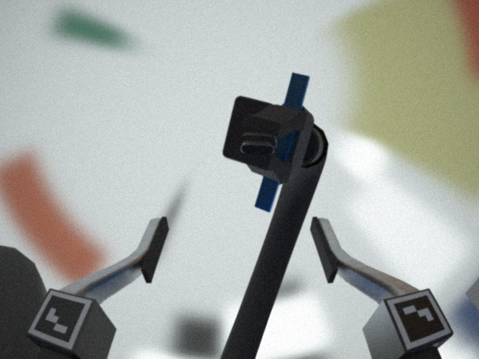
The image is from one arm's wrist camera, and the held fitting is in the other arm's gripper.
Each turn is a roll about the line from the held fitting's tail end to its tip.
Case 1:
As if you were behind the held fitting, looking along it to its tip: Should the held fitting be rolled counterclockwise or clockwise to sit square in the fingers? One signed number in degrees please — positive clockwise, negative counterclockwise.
-13
